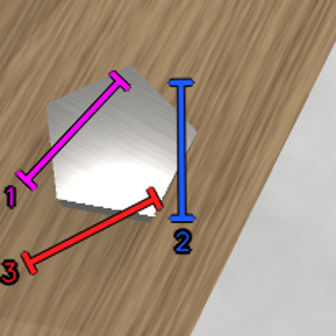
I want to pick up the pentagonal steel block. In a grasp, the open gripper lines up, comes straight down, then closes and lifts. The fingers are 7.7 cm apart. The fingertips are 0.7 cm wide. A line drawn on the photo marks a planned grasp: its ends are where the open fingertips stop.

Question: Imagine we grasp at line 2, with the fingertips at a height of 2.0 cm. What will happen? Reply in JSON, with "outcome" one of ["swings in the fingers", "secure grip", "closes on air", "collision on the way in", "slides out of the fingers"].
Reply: {"outcome": "slides out of the fingers"}
